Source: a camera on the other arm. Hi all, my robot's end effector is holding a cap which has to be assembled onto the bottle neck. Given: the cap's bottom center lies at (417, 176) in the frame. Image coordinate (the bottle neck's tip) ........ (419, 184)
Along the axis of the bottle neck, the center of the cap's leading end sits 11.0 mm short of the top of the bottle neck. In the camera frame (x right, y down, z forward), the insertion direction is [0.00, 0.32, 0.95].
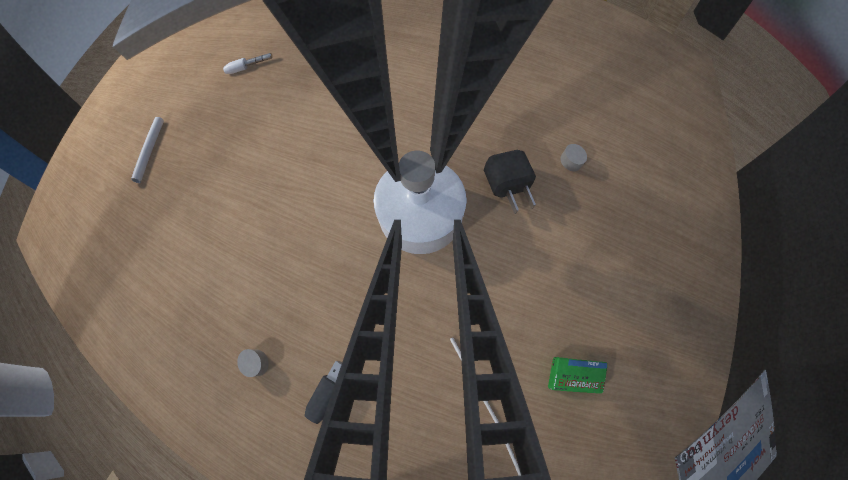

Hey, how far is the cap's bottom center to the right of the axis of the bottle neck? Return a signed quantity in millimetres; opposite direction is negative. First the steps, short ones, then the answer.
Bottom at (417, 176), bottle neck at (419, 184)
Gap along the axis ≈ 11.0 mm
Pushed straight on, it lands at (417, 186)
Its miss has a component of 1.4 px left
Scale that way ≈ 1.82 px/mm
Offset = 1.4 / 1.82 = 0.8 mm
Answer: -0.8
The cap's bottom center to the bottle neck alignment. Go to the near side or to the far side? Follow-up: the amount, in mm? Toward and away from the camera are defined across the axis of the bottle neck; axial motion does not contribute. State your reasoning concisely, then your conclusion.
Bottom at (417, 176), bottle neck at (419, 184)
Gap along the axis ≈ 11.0 mm
Pushed straight on, it lands at (417, 186)
Its miss has a component of 1.3 px to the near side
Scale that way ≈ 1.62 px/mm
Offset = 1.3 / 1.62 = 0.8 mm
Answer: far side, 0.8 mm
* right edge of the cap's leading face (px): (434, 175)
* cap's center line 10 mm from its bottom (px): (416, 167)
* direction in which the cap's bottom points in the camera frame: [0.00, 0.31, 0.95]
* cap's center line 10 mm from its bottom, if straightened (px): (416, 167)
